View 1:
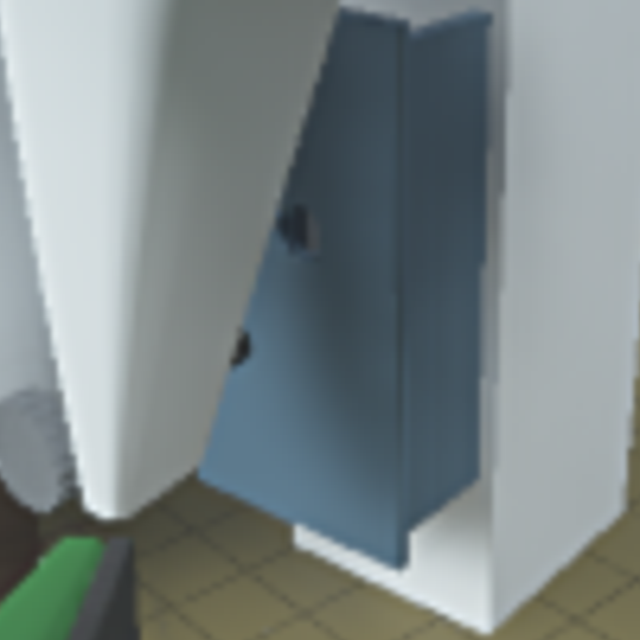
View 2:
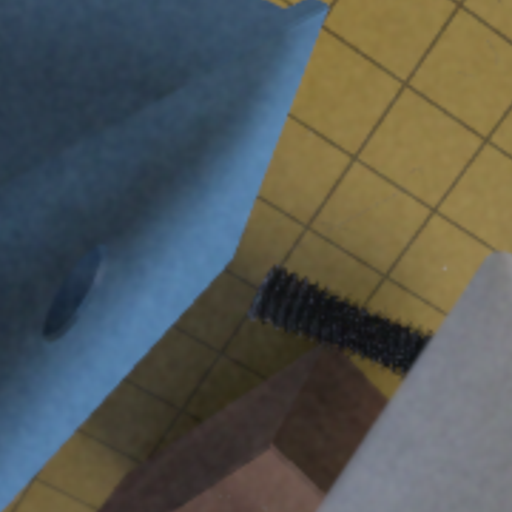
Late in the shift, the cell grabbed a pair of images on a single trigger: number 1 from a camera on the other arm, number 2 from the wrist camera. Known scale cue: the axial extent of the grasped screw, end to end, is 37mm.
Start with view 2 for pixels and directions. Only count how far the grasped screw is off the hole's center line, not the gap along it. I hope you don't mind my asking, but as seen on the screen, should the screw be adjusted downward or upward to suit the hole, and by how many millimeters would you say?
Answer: Downward, 6 mm
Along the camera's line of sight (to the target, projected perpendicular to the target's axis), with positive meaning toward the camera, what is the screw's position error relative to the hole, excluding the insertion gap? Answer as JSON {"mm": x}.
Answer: {"mm": -11}
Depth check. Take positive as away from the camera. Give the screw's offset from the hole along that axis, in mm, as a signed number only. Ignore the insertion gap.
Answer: +11
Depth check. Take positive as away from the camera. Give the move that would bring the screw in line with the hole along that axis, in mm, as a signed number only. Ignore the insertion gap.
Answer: -11
